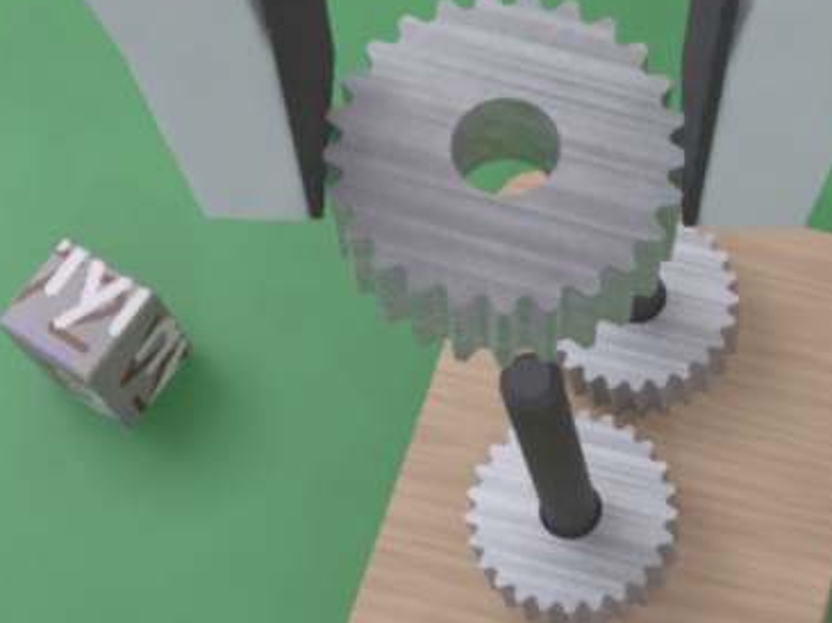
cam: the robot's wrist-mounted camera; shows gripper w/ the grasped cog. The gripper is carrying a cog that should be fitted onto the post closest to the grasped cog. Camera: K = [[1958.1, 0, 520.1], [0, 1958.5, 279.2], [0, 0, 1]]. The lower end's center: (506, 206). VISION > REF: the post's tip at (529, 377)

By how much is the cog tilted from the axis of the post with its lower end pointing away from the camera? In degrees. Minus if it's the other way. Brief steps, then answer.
If it were straight, the cog would be seen about 28° from end-on
It's seen about 26° from end-on
Its top leans 28 - 26 = 2° closer to the camera, so its lower end points farther from the camera
Final answer: 2

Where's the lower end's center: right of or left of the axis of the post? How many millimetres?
right, 2.9 mm

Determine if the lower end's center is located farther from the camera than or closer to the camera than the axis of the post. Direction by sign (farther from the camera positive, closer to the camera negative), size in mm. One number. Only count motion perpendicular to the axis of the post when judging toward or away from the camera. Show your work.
Lower end at (506, 206), post at (529, 377)
Gap along the axis ≈ 64.9 mm
Pushed straight on, it lands at (574, 446)
Its miss has a component of 78.8 px closer to the camera
Scale that way ≈ 7.64 px/mm
Offset = 78.8 / 7.64 = 10.3 mm
Final answer: -10.3

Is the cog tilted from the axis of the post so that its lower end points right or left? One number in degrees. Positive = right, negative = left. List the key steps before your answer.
Lower end at (506, 206)
10 mm back along its center line: (506, 155)
If it were straight, that would be at (492, 154)
The difference has a component of 13.1 px right
At about 11.58 px/mm, that's 13.1 / 11.58 = 1.1 mm
Its top leans asin(1.1 / 10) = 6° that way, so its lower end points left
Final answer: -6

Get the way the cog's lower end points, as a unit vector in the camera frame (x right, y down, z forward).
[0.00, 0.41, 0.91]

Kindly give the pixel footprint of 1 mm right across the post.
8.1

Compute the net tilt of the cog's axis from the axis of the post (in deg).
7°
